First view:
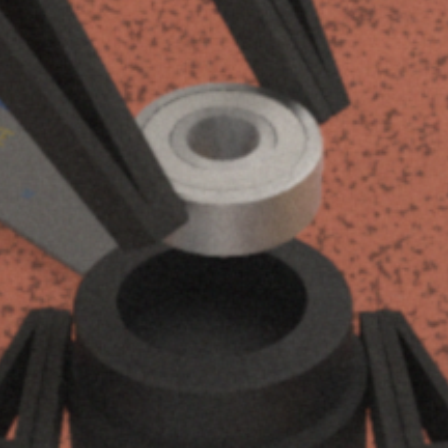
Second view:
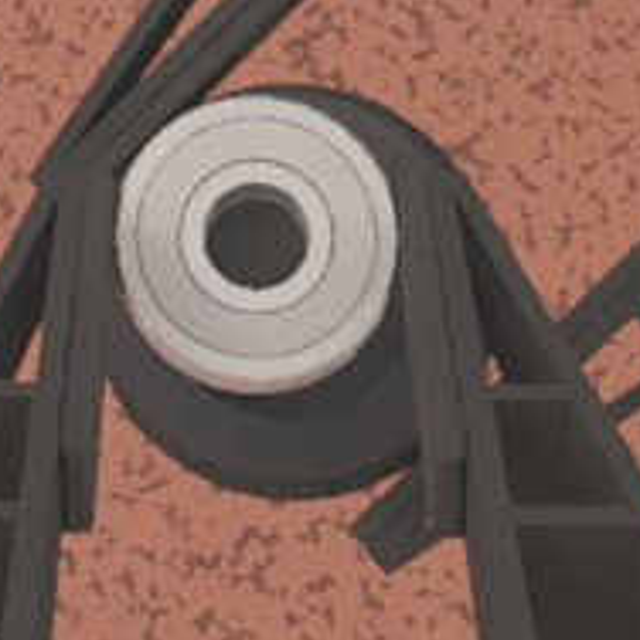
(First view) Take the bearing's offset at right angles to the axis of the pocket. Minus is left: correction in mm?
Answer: -2 mm
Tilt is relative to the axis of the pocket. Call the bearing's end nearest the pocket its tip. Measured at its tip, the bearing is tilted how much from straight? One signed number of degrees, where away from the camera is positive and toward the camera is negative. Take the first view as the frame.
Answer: +7°
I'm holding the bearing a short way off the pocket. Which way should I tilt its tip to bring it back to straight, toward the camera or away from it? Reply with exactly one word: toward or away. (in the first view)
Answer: toward
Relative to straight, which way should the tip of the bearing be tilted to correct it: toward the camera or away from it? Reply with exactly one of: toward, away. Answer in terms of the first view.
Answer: toward
